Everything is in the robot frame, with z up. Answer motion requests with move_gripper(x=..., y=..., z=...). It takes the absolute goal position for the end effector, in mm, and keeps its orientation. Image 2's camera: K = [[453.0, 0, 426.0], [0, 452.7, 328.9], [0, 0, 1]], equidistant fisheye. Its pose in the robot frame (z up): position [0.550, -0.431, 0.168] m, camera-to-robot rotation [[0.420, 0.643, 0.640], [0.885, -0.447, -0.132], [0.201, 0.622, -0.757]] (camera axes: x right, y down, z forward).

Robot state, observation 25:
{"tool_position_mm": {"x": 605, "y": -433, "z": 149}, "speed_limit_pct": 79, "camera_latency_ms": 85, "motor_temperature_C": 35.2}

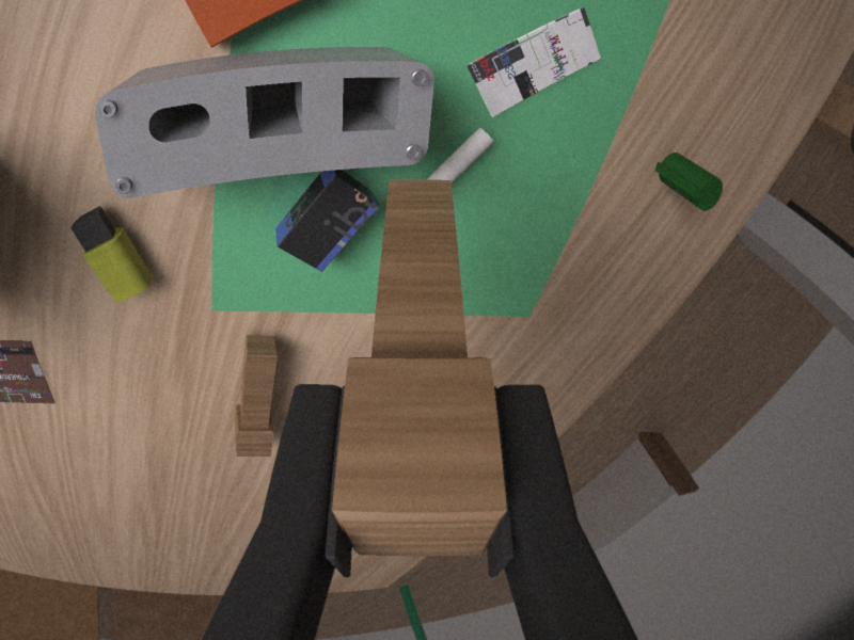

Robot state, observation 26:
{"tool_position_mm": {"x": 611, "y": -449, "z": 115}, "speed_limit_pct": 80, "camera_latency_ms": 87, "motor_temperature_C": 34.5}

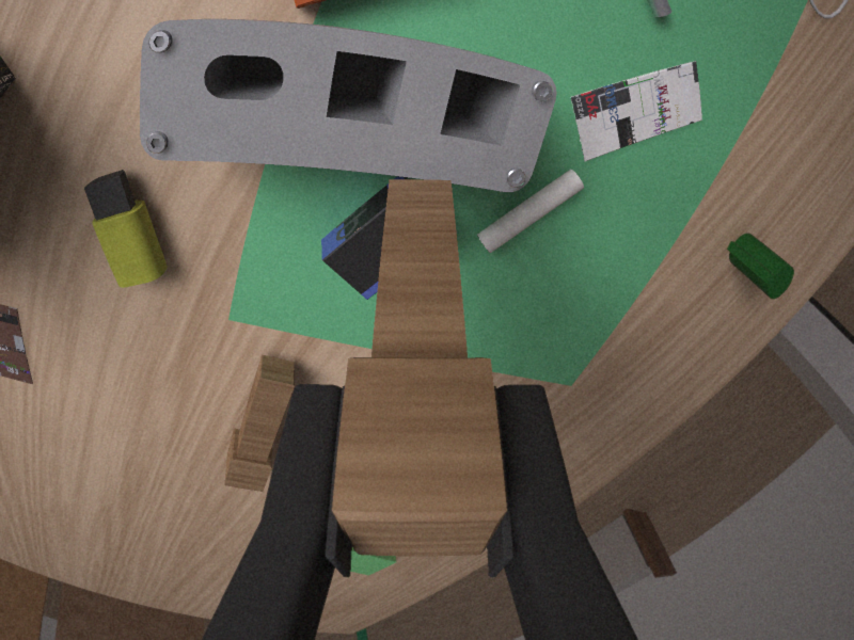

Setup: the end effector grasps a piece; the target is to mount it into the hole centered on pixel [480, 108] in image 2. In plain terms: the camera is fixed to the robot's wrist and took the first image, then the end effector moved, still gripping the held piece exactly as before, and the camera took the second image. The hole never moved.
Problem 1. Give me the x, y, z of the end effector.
{"x": 611, "y": -449, "z": 115}
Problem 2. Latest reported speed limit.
80%
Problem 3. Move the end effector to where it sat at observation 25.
move_gripper(x=605, y=-433, z=149)
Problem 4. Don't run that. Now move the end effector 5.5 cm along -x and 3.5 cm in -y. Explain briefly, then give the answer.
Now at {"x": 611, "y": -449, "z": 115}
Move by {"x": -55, "y": -35, "z": 0}
x: 611 - 55 = 556
y: -449 - 35 = -484
z: 115 + 0 = 115
Final answer: move_gripper(x=556, y=-484, z=115)
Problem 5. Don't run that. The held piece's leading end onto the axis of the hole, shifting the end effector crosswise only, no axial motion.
move_gripper(x=595, y=-421, z=115)
